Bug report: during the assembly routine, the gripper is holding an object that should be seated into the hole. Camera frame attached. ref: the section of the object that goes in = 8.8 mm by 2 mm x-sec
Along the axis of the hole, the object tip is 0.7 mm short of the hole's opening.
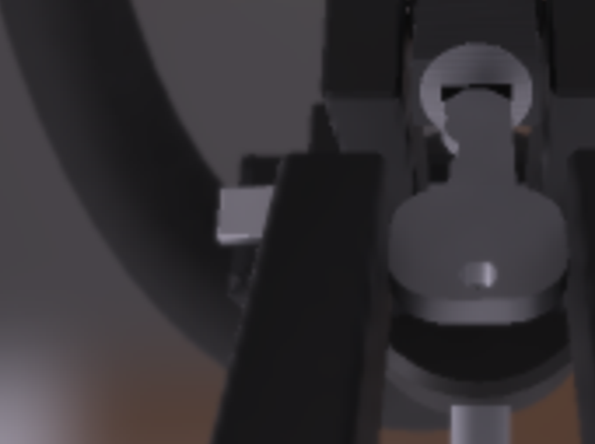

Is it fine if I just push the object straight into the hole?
Yes. It's lined up and straight, so slide it straight in.
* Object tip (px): [476, 95]
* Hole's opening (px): [476, 92]
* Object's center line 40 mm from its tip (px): [478, 307]
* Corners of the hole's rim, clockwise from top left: [440, 84], [511, 84], [511, 100], [441, 101]
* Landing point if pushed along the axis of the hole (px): [476, 92]
